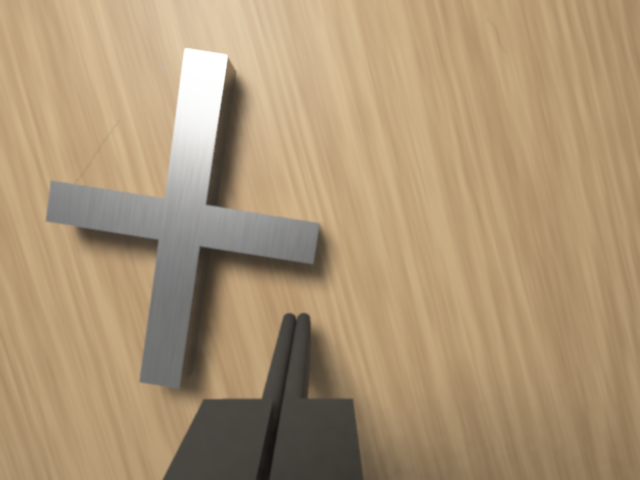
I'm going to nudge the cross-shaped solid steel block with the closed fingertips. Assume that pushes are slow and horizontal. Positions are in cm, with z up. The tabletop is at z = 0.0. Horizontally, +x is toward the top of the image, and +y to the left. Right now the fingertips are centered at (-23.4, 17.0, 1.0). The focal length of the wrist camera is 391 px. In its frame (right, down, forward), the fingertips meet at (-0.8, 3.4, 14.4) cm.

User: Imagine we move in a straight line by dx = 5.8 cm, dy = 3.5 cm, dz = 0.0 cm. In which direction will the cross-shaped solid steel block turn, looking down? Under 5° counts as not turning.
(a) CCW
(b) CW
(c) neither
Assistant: a
